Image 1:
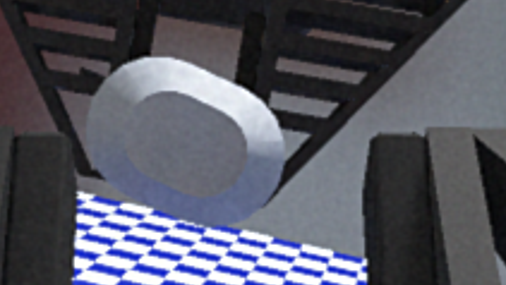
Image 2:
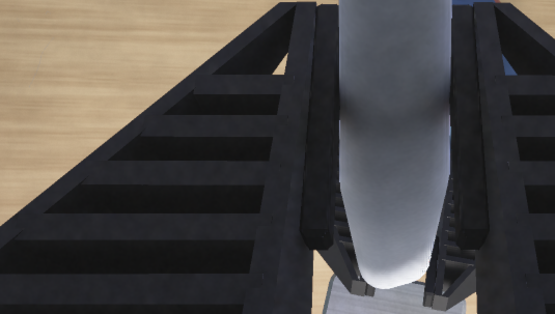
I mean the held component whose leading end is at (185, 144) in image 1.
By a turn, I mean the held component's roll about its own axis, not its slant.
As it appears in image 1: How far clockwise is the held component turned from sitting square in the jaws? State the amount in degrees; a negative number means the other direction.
15
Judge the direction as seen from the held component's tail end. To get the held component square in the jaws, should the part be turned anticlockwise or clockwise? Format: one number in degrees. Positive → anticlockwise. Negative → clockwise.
-15
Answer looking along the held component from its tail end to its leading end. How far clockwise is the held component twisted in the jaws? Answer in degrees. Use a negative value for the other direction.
-15
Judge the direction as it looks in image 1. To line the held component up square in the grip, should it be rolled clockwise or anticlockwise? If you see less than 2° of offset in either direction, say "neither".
Anticlockwise
